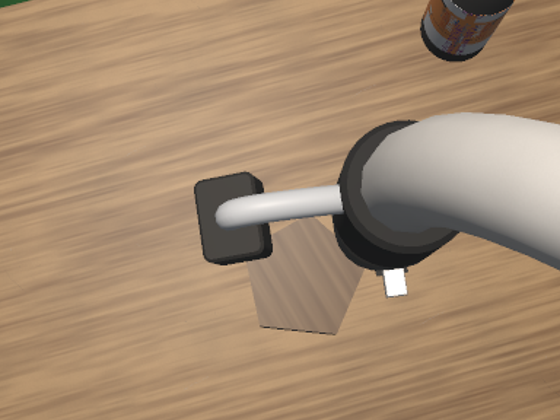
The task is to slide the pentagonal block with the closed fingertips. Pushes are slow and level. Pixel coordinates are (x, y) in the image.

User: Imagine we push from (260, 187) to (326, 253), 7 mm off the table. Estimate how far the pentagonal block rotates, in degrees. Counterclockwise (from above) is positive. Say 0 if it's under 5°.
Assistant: -34
